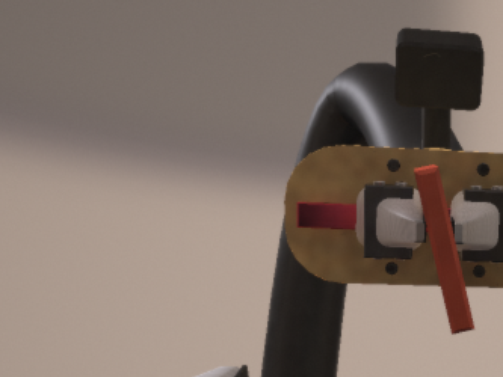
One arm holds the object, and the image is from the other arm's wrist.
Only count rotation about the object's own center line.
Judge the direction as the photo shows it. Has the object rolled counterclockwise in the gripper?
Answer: yes

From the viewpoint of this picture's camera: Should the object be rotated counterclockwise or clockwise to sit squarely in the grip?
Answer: clockwise
